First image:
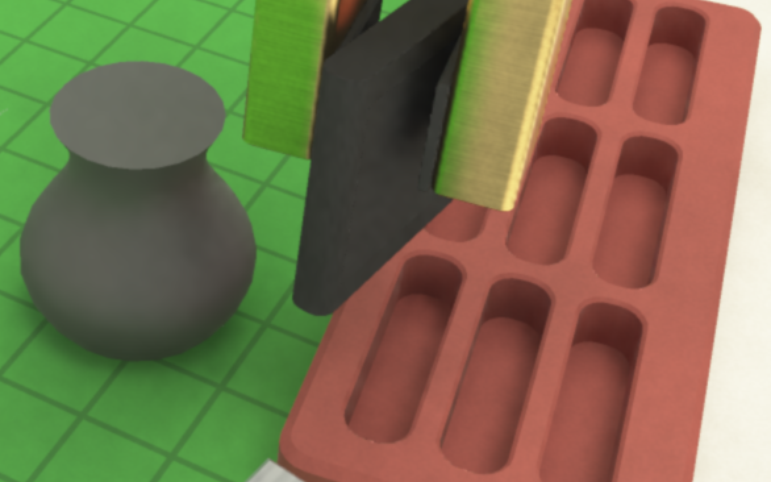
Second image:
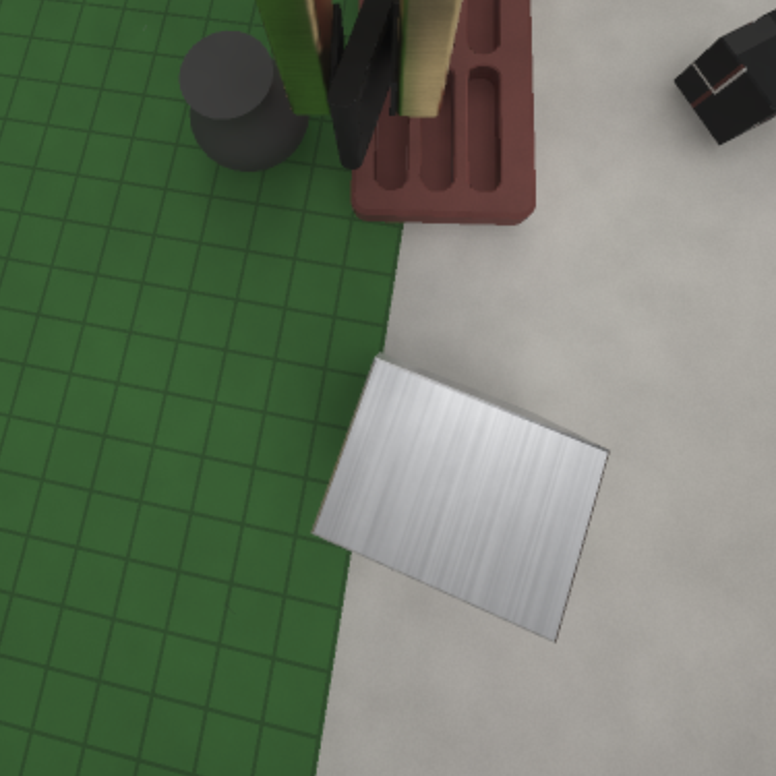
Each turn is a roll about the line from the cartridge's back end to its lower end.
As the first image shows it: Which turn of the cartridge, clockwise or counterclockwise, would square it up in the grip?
counterclockwise
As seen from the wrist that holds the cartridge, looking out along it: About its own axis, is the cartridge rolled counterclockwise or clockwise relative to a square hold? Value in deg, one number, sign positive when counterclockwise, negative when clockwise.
-16
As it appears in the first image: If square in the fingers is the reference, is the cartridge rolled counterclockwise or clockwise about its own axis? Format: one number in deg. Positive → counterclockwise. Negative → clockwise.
-16
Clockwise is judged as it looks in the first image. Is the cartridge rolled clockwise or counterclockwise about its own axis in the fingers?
clockwise
